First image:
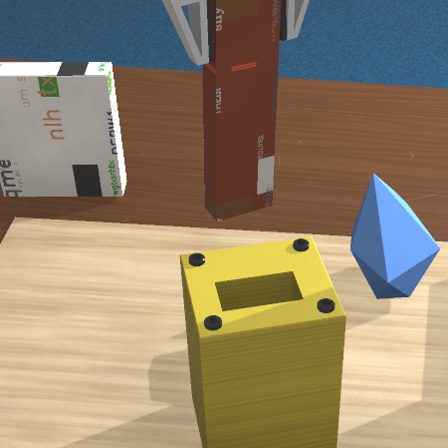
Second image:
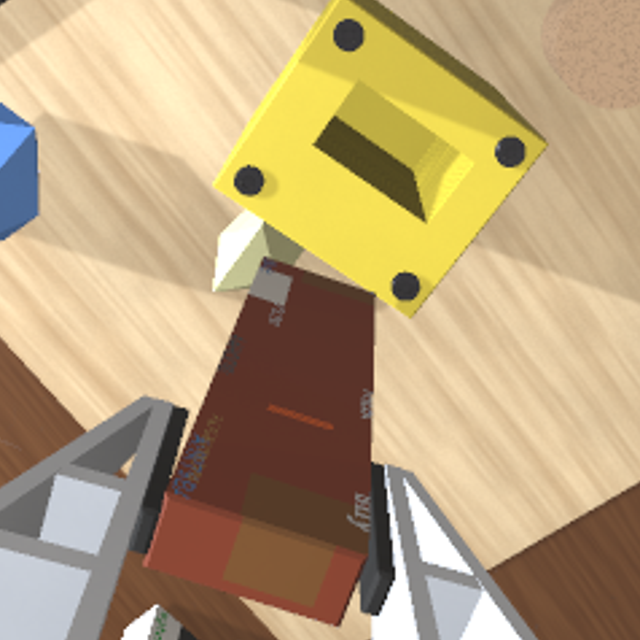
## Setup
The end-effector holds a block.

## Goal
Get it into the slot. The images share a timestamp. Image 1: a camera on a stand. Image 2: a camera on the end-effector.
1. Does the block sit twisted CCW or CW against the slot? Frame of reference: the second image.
It sits twisted 16.7° CCW.

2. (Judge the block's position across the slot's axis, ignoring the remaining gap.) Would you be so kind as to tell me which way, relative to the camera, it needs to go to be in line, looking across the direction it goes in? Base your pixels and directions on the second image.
Toward the camera

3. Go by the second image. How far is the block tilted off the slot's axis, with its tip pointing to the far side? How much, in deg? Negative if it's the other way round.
1.2

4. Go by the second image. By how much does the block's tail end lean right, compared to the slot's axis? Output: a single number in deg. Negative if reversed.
-1.9

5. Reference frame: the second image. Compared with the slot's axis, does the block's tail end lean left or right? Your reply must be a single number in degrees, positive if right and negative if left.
-1.9
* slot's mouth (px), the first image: [258, 290]
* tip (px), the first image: [238, 207]
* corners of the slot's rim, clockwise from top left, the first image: [214, 282], [292, 271], [303, 299], [222, 311]
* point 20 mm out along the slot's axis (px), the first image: [257, 244]
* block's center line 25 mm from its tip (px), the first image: [239, 146]
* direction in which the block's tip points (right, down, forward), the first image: [-0.02, 0.77, 0.64]
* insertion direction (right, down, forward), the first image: [0.01, 0.76, 0.65]
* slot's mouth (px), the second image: [393, 153]
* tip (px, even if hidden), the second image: [312, 296]
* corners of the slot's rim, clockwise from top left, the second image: [358, 79], [475, 162], [427, 224], [312, 145]
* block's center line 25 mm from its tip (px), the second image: [300, 349]
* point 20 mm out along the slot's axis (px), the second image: [398, 178]
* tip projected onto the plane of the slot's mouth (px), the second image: [315, 269]
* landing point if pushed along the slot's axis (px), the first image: [239, 241]

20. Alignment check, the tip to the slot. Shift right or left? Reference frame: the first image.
right
